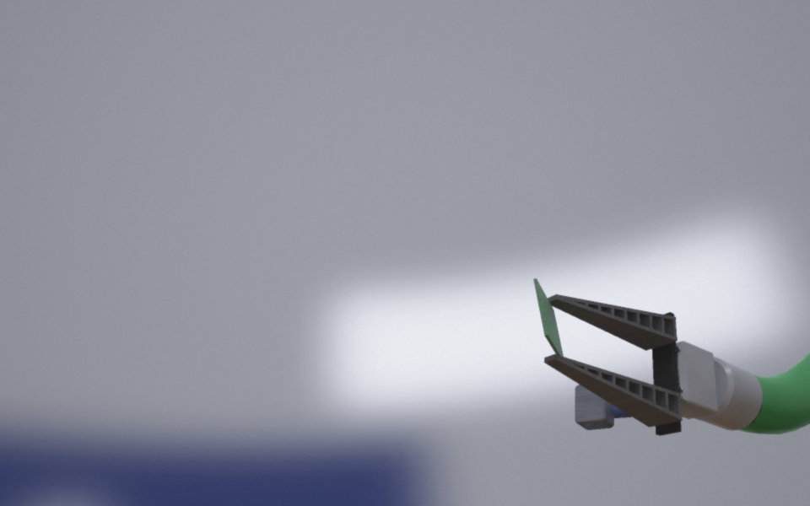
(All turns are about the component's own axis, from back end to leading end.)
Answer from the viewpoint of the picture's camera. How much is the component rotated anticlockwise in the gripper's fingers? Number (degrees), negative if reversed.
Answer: 12
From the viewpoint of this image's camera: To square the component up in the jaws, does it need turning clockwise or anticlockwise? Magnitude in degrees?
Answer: Clockwise, 12°
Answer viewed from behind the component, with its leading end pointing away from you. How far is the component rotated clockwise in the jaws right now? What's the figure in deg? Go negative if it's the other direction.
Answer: 12
